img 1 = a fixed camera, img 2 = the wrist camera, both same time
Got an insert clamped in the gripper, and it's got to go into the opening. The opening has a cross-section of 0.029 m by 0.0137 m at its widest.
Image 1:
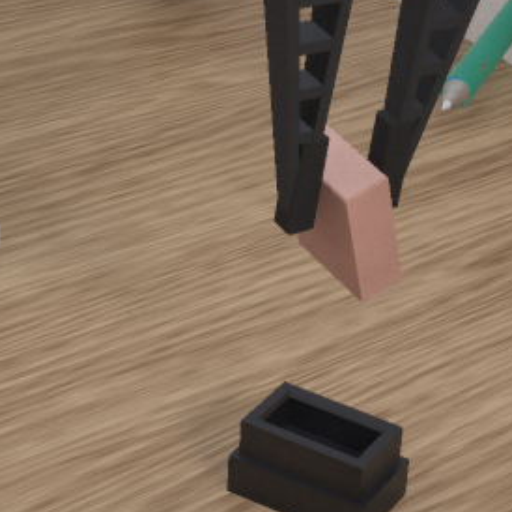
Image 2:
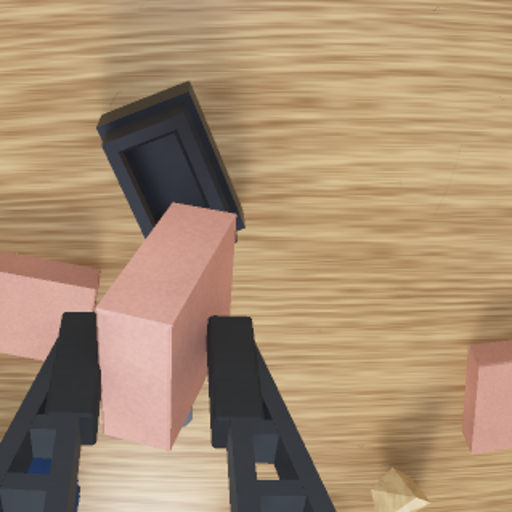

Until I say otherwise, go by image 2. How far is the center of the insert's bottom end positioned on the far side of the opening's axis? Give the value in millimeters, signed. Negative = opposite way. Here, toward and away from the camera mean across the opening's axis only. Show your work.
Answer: Image 2: leading end at [202, 268], opening at [171, 194]
Image 1: leading end at [350, 262], opening at [322, 423]
Let g be the gap along the axis, d the offset away from image 2's camera, and s the offset to the right in image 2
s ≈ 7.7 mm
In image 2 it looks 14.0 mm out along the axis: 0.37 g + 0.93 d - 0.05 s = 14.0
In image 1 it looks 42.1 mm out along the axis: 0.8 g - 0.47 d + 0.36 s = 42.1
Solving: g = 47.2 mm, d = -3.3 mm
So: -3.3
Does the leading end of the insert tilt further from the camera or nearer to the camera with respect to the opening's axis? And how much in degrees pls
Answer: 7° nearer
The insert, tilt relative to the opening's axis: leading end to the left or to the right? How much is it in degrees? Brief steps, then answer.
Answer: Leading end at [202, 268]
30 mm back along its center line: [148, 359]
If it were straight, that would be at [203, 350]
The difference has a component of 53.9 px to the left
At about 5.98 px/mm, that's 53.9 / 5.98 = 9.0 mm
Its back end leans asin(9.0 / 30) = 17° that way, so its leading end points to the right
So: 17° right
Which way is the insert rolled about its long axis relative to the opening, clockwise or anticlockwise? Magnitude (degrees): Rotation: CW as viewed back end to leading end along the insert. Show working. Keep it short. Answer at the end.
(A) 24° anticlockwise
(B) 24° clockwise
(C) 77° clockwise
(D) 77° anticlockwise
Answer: Across its leading end, its midline runs from [175, 262] to [230, 273]
Matched to the opening, that would run from [177, 272] to [228, 263]
So it's rolled about 24° clockwise
So: B
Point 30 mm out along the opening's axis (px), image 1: [329, 331]
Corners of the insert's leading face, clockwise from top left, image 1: [302, 245], [338, 223], [399, 279], [362, 302]
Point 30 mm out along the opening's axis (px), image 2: [166, 245]
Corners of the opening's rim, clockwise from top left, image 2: [123, 154], [174, 134], [217, 233], [168, 251]
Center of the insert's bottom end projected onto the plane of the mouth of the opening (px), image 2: [202, 182]
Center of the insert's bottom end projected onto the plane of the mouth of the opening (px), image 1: [338, 408]
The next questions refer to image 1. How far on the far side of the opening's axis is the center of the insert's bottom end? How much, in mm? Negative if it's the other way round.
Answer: +7.5
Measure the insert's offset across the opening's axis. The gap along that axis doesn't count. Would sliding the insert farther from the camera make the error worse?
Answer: Yes
